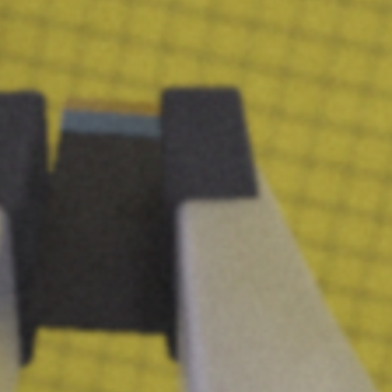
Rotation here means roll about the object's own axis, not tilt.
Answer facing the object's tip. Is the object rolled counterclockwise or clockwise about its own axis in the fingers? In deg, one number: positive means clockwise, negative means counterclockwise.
-5.9
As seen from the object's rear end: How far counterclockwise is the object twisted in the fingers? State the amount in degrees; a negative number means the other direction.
-5.9
